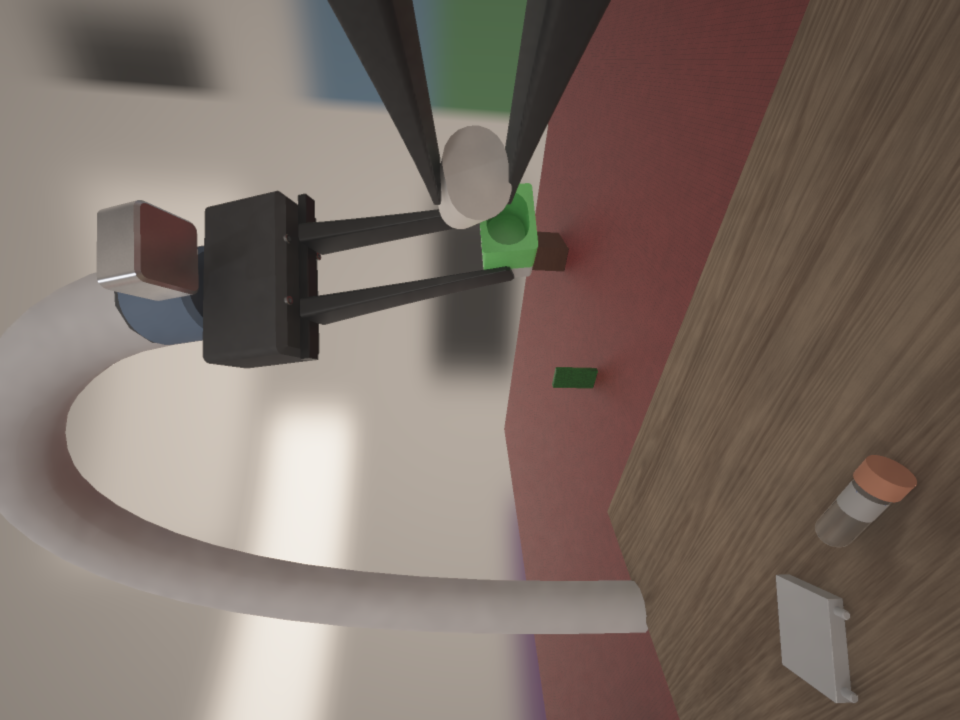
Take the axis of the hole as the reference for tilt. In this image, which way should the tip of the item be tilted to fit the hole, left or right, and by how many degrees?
Right, 8 degrees
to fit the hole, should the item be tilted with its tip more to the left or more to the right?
right
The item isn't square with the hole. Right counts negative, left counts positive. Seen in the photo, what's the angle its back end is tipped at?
-8°
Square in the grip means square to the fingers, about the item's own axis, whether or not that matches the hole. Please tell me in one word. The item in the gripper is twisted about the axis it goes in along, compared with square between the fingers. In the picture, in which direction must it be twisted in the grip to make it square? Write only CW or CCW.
CW
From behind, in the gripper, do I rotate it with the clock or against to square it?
with
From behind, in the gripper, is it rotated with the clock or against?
against
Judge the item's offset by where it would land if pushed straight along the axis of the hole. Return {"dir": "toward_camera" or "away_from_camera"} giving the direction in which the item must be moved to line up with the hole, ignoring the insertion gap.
{"dir": "toward_camera"}
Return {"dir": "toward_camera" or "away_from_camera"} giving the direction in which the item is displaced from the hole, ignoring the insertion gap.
{"dir": "away_from_camera"}
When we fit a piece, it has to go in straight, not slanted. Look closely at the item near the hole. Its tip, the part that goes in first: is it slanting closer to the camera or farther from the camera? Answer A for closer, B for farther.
B
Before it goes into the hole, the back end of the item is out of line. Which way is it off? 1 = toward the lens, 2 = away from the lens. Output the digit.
1
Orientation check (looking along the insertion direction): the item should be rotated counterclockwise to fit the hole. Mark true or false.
False
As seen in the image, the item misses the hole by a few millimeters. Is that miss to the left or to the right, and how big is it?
To the left, 20.6 mm
